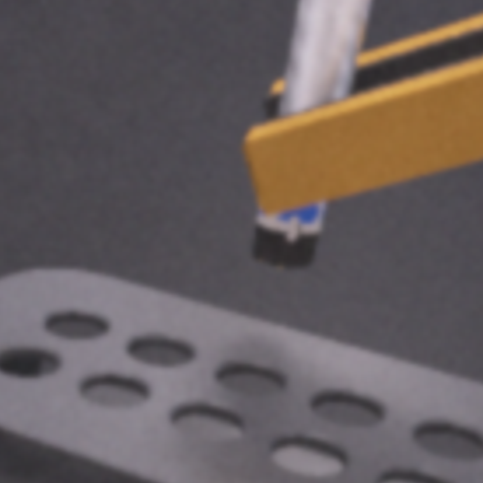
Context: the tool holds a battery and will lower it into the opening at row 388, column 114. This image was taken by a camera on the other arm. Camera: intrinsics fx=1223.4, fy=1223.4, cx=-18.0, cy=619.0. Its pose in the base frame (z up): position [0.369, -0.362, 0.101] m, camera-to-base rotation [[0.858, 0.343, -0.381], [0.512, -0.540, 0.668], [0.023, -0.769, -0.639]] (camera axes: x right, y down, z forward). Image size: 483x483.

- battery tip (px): x=281, y=260
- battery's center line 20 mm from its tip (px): x=306, y=137
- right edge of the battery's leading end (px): x=310, y=264
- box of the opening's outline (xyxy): [79, 371, 149, 406]
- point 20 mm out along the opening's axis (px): x=126, y=271
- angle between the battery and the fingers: 66 degrees
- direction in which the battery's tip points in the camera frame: [-0.08, 0.85, 0.52]
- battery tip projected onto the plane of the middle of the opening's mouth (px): x=269, y=321
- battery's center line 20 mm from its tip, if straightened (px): x=303, y=142
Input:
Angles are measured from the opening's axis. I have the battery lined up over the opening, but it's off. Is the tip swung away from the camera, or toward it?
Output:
Toward the camera.
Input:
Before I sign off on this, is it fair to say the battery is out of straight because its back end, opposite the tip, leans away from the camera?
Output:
Yes
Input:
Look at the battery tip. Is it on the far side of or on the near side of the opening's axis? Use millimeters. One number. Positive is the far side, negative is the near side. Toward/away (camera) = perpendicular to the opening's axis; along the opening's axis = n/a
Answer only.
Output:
31.1
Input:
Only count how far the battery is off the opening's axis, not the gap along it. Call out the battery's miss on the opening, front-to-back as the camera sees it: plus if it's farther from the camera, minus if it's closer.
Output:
+31.1 mm
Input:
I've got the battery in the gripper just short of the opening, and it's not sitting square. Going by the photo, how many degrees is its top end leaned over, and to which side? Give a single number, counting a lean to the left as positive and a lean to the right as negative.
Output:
-2°
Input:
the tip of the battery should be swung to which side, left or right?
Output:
right
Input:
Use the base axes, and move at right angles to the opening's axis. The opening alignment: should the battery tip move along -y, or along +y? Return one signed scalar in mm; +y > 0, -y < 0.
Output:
-37.3
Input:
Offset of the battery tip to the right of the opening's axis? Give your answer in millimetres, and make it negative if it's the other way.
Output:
24.1
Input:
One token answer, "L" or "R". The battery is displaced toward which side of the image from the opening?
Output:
R
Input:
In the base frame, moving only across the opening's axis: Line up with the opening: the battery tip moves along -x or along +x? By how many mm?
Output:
12.5 mm -x
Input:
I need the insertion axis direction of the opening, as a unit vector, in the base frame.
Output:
[0.00, 0.00, -1.00]
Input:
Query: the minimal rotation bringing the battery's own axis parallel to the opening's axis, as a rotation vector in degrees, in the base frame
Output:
[9, 1, 0]
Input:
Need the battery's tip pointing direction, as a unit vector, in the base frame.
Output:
[0.02, -0.15, -0.99]
